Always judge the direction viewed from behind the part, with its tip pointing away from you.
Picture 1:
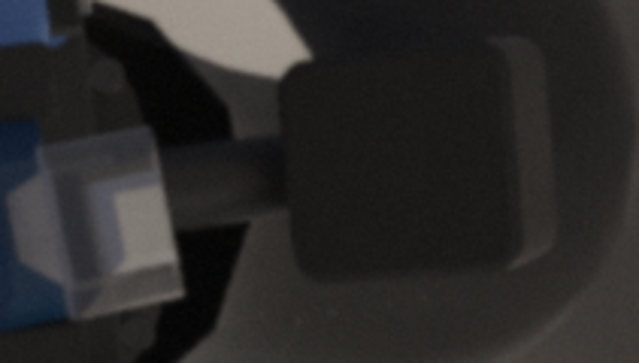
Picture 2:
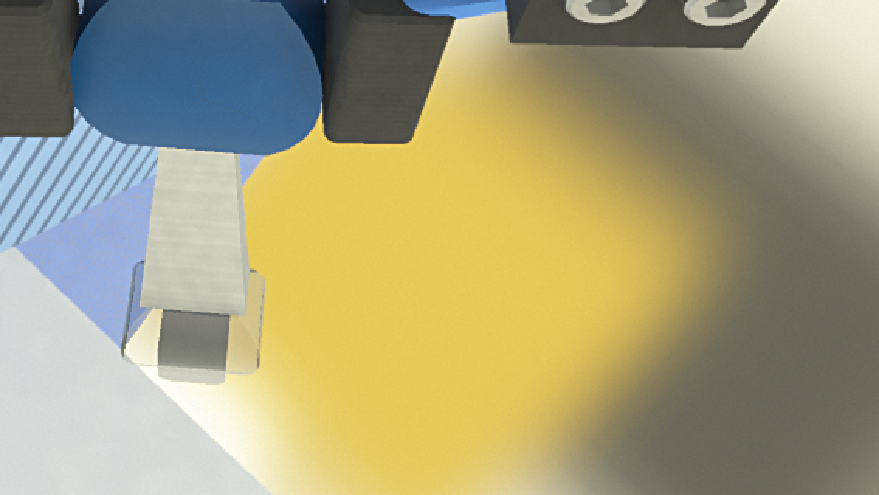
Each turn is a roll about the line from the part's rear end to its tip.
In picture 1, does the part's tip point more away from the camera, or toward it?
Toward

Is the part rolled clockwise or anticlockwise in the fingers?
Clockwise
